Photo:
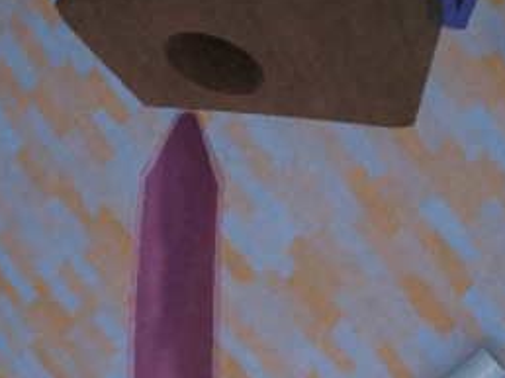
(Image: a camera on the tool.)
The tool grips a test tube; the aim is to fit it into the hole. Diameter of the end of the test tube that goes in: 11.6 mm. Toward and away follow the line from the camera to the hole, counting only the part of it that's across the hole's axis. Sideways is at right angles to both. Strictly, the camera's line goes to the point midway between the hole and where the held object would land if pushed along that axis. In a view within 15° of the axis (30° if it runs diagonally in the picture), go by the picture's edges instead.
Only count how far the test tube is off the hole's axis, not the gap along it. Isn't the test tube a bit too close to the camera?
No
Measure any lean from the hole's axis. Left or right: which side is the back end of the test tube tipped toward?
Right
